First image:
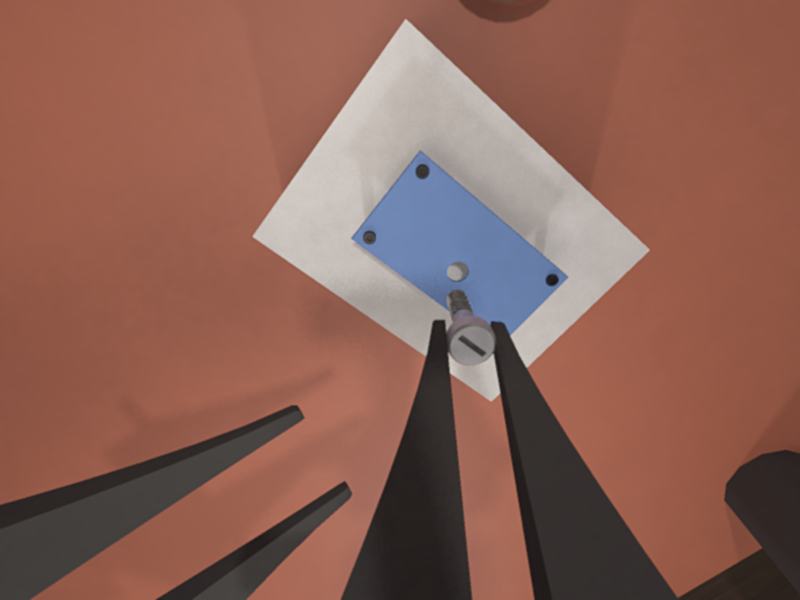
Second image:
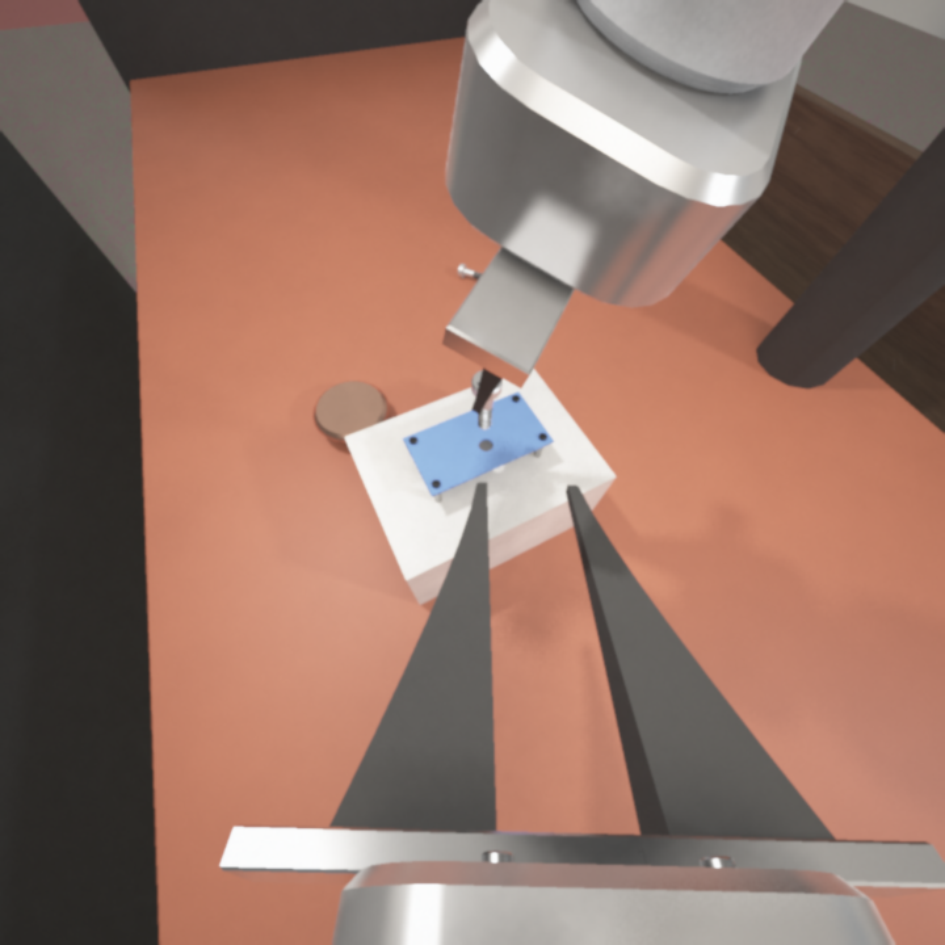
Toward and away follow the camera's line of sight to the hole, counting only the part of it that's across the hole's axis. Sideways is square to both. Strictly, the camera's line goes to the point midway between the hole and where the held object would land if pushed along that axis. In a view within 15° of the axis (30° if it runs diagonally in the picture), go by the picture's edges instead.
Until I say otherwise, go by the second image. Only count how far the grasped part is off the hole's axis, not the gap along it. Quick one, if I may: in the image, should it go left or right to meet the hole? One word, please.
right
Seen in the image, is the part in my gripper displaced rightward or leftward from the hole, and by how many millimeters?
Leftward, 2 mm
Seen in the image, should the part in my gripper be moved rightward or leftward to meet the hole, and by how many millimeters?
Rightward, 2 mm
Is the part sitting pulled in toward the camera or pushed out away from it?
Pulled in toward the camera, 4 mm.
